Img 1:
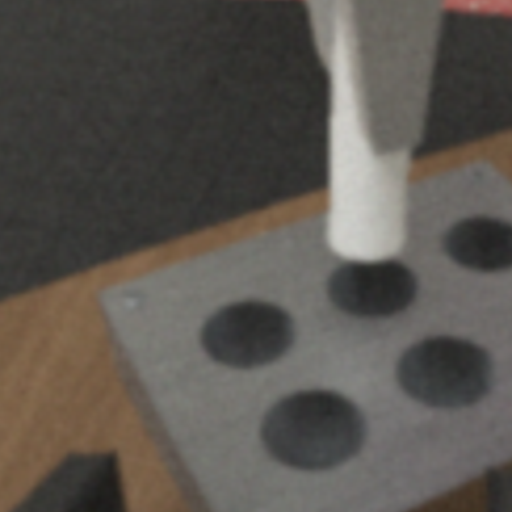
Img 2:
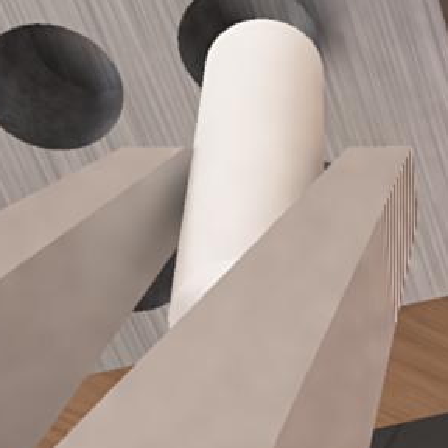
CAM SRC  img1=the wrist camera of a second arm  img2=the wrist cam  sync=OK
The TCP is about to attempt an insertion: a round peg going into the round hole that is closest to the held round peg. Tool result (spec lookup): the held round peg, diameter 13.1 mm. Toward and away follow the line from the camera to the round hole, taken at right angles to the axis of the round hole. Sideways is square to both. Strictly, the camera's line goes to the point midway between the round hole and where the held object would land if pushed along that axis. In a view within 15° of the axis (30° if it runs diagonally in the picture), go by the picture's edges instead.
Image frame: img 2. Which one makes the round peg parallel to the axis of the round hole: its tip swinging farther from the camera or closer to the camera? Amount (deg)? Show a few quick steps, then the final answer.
Tip at (265,70)
30 mm back along its center line: (255,205)
If it were straight, that would be at (211,186)
The difference has a component of 2.3 px farther from the camera
At about 8.95 px/mm, that's 2.3 / 8.95 = 0.3 mm
Its tail end leans asin(0.3 / 30) = 1° that way, so its tip points closer to the camera
Final answer: 1 degree farther
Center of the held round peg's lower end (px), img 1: (367,240)
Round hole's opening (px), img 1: (372,286)
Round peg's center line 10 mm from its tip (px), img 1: (368,190)
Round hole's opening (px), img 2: (249,46)
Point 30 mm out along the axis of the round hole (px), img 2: (195,151)
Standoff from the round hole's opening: 8.0 mm
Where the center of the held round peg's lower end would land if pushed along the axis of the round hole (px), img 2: (276,45)
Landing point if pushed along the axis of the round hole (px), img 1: (367,275)
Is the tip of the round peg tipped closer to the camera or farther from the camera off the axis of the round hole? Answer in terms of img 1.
Closer
